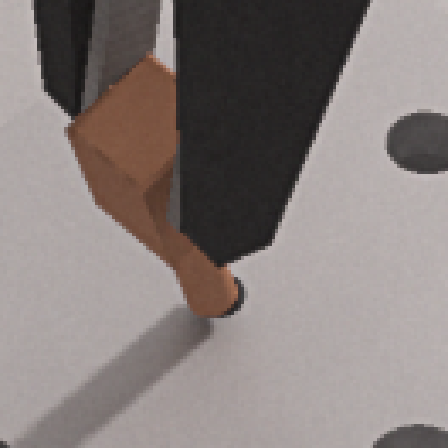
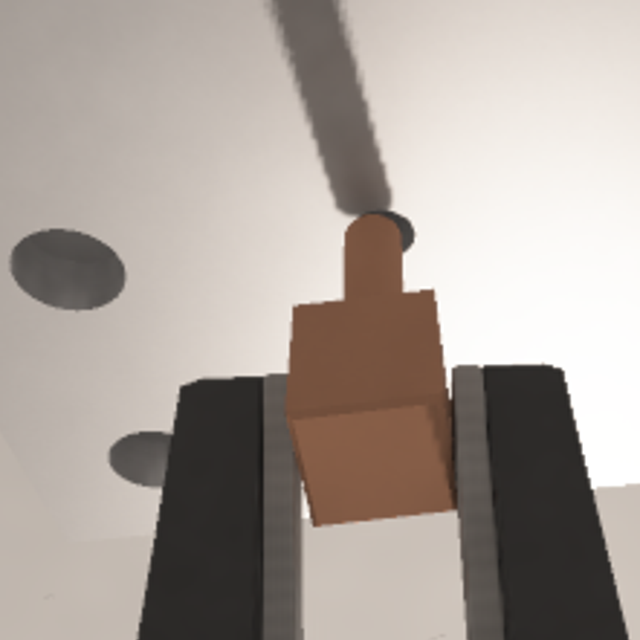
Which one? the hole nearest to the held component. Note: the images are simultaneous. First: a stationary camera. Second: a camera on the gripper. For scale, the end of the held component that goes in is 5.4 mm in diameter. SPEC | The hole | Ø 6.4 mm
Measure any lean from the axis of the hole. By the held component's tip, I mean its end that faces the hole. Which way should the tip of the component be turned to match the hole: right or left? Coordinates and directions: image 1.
Left
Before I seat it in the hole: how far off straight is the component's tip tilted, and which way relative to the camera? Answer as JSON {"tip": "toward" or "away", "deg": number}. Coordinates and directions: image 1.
{"tip": "away", "deg": 8}
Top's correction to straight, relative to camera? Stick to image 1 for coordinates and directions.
8° away from the camera.
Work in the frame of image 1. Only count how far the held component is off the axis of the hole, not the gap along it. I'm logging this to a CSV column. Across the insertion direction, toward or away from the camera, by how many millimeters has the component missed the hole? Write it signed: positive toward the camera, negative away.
1.3
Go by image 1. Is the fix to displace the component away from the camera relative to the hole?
Yes
